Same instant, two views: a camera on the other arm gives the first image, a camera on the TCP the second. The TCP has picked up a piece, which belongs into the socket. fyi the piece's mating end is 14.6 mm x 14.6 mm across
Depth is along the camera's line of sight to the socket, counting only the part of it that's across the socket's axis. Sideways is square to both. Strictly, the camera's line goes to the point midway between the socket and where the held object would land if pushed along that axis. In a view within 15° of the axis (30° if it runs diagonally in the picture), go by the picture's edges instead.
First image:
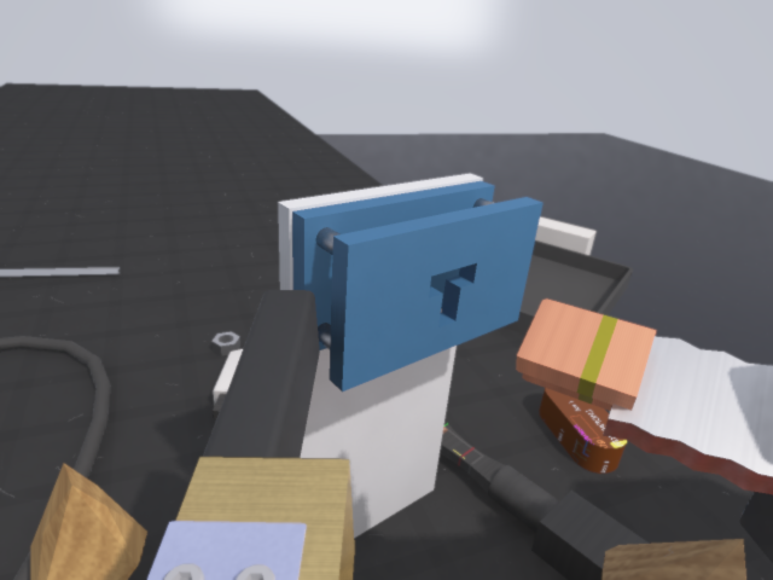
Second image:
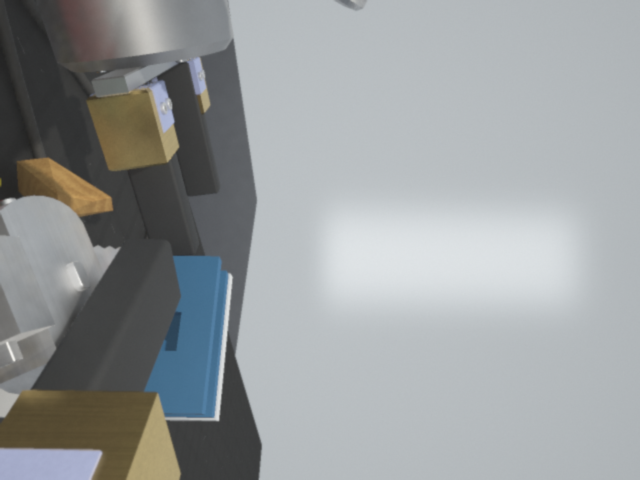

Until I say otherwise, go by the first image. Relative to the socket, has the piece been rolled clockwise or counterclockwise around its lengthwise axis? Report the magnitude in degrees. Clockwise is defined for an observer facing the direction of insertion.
24.4° counterclockwise
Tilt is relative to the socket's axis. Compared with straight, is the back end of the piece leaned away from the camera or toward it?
Away from the camera
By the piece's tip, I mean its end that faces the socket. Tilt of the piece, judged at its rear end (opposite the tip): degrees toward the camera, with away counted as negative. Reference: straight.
-18.0°
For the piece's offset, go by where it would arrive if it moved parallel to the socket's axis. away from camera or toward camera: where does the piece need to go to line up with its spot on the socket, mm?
away from camera, 12.0 mm
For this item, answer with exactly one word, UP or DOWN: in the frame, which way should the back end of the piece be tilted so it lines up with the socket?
DOWN
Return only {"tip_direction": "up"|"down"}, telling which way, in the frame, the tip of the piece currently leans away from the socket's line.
{"tip_direction": "down"}
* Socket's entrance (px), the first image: [451, 297]
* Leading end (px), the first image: [528, 348]
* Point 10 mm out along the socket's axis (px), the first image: [480, 314]
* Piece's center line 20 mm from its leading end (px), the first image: [637, 385]
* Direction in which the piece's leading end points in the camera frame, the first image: [-0.86, -0.28, 0.42]
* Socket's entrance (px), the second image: [159, 330]
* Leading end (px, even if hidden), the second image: [153, 279]
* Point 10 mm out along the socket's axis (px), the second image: [151, 324]
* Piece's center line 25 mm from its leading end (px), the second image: [123, 283]
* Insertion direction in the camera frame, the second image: [0.01, 0.41, 0.91]
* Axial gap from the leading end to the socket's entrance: 31.2 mm
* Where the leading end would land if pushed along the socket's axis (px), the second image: [177, 305]
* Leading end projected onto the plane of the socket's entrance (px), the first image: [422, 285]
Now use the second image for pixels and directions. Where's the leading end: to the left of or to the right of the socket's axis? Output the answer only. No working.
Right
